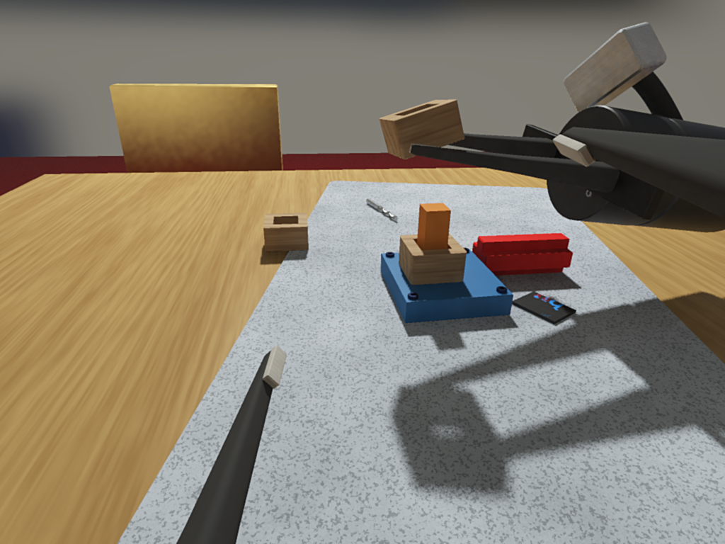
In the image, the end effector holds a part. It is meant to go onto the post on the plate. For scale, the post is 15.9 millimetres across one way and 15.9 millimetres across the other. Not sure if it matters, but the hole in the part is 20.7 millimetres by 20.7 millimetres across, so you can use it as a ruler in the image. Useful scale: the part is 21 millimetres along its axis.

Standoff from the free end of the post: 40.7 mm
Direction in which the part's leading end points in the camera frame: [0.28, 0.88, 0.38]
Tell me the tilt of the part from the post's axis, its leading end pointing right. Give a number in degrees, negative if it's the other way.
17.3
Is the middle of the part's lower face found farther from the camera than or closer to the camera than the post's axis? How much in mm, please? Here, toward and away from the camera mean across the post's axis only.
16.9 mm closer
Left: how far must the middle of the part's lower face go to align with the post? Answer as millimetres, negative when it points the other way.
-8.9
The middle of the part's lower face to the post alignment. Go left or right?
Right
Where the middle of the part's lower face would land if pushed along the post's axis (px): [420, 214]
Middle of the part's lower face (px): [424, 146]
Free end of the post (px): [435, 206]
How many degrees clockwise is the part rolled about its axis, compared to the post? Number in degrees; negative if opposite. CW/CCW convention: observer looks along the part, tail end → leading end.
-2.7
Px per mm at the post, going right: 1.6
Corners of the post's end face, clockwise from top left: [419, 203], [443, 202], [451, 210], [426, 211]
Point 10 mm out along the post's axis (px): [436, 191]
